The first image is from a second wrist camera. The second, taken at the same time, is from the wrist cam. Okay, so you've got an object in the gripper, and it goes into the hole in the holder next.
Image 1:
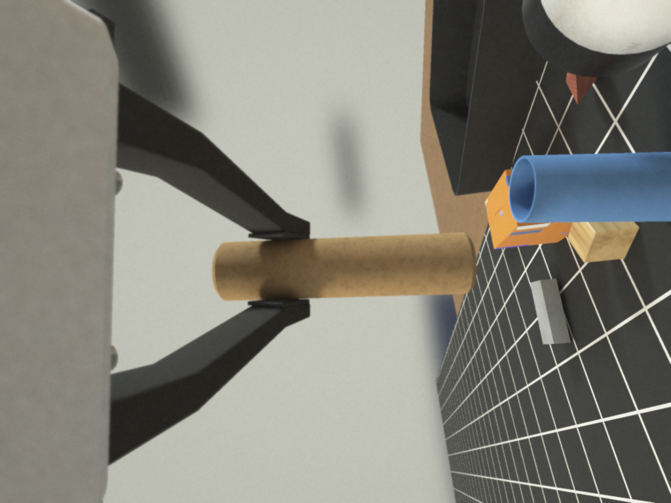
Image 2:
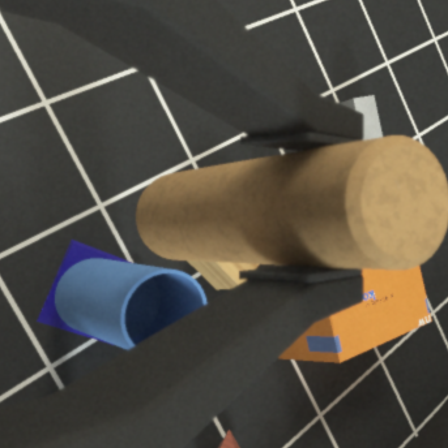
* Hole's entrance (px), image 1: x=521, y=189
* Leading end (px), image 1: x=468, y=262
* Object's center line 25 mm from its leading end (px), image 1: x=408, y=265
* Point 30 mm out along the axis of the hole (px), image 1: x=450, y=190
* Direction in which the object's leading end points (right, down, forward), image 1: [1.00, -0.04, -0.07]
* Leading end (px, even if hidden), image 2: x=176, y=216
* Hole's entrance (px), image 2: x=165, y=314
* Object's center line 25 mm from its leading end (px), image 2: x=214, y=213
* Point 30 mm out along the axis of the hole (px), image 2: x=207, y=325
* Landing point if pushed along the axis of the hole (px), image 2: x=144, y=215
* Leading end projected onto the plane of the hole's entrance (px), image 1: x=530, y=262
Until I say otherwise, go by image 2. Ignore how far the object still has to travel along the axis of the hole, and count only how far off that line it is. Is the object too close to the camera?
Yes.
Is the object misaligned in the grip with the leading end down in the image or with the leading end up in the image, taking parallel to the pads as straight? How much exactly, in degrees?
2° down
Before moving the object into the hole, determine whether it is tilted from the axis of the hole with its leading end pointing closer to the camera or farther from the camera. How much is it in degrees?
1° farther
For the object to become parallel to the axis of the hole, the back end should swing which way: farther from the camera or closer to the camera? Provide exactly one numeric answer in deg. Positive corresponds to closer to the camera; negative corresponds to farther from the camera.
-1
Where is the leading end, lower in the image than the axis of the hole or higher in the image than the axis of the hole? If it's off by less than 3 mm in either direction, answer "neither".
Higher
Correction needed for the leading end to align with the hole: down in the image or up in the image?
Down
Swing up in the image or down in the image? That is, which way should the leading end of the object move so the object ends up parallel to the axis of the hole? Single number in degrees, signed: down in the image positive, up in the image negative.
-2
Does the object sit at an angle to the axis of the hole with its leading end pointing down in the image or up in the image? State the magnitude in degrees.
2° down
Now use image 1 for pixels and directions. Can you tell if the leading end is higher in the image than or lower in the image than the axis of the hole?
Lower
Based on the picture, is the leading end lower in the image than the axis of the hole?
Yes
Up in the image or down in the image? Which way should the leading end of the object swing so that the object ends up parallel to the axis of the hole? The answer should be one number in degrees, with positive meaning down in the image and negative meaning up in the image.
2
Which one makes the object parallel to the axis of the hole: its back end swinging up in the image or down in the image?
Up
